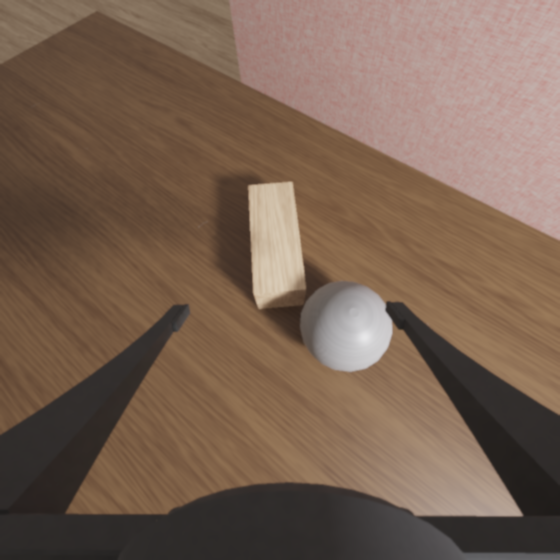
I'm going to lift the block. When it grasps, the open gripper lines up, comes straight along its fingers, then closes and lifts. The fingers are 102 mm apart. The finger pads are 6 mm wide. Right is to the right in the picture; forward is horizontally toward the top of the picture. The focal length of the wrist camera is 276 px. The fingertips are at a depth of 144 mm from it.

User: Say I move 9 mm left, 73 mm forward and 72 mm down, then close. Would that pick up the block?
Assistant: Yes

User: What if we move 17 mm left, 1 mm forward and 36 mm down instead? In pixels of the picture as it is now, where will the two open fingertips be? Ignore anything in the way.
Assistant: (183, 323) and (340, 321)

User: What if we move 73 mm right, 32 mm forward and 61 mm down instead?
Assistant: (315, 291) and (450, 289)

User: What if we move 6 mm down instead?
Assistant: (193, 311) and (381, 309)

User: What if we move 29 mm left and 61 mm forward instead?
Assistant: (156, 212) and (322, 209)
